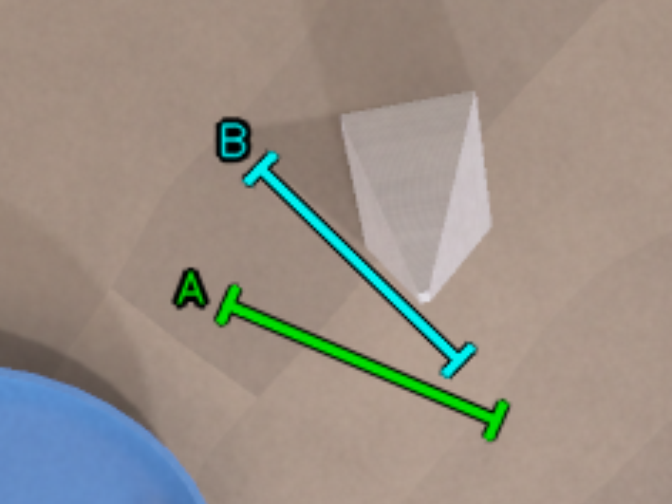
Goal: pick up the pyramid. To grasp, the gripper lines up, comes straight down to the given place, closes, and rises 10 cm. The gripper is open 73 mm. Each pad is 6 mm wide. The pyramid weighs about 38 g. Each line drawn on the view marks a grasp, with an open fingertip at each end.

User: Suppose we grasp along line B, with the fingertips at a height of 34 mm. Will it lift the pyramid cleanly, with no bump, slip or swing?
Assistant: No.
